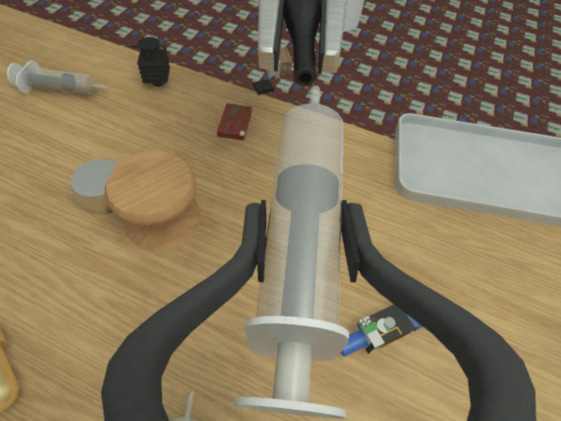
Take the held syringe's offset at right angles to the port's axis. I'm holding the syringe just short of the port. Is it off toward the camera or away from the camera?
It's off toward the camera.

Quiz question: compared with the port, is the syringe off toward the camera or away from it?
Toward it

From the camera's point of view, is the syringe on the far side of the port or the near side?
The near side

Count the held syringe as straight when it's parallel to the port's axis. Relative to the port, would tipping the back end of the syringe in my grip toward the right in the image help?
Yes

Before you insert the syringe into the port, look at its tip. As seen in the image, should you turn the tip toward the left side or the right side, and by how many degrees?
The left side, 6 degrees

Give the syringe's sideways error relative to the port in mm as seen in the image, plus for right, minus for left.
+3.6 mm

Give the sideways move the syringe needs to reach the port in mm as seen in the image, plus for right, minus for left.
-3.6 mm

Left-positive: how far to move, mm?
3.6 mm
